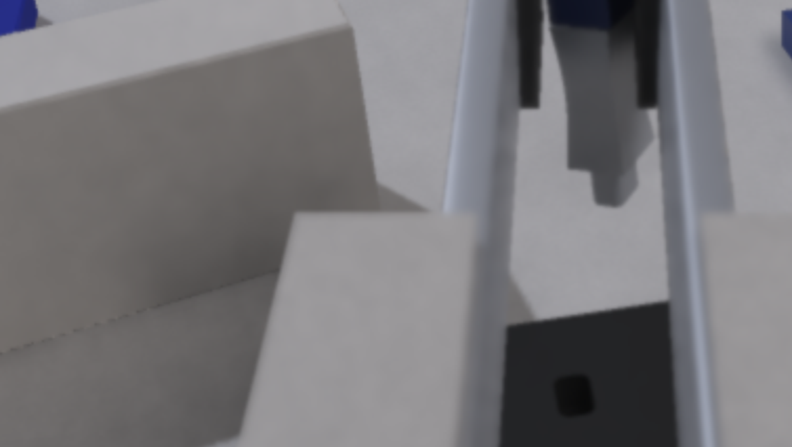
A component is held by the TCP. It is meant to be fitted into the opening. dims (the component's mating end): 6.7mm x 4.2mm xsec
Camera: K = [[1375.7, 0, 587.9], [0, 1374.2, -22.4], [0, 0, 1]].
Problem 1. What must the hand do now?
Tilt the component's back end 3° right and 8° toward the camera, pivoting on its leading end. Twist it 34° counterclockwise, as seen from its back end. Move the component 7.2 mm left and 4.8 mm toward the camera. Then guide it straight in.
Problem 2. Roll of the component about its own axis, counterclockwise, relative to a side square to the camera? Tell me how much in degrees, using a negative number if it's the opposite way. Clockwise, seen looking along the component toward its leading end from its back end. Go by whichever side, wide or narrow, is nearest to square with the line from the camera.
-27
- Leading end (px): (616, 194)
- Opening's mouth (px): (574, 395)
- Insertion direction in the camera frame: [0.05, 0.88, 0.47]
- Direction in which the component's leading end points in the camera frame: [0.11, 0.93, 0.34]
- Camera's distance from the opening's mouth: 19.3 cm
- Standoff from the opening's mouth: 29.3 mm
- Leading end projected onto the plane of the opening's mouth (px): (625, 366)
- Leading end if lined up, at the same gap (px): (561, 221)
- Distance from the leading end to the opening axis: 8.6 mm
